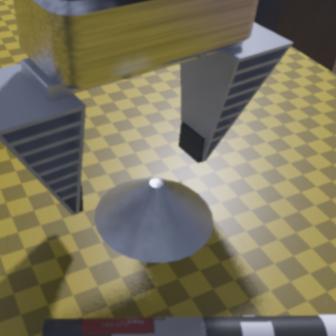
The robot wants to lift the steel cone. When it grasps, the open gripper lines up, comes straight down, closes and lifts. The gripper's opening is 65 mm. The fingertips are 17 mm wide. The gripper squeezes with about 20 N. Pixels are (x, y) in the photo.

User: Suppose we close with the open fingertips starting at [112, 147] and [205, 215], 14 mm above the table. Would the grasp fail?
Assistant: Yes.
